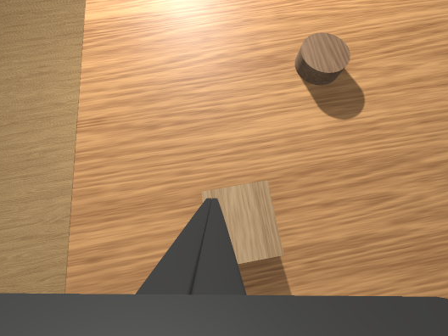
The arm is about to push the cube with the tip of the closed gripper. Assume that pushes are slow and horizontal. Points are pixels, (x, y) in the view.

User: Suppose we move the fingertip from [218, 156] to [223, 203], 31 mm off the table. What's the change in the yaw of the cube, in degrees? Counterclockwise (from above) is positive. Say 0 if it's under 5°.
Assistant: 20

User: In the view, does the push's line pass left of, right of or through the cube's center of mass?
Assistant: Left of it

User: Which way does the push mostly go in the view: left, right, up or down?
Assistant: down
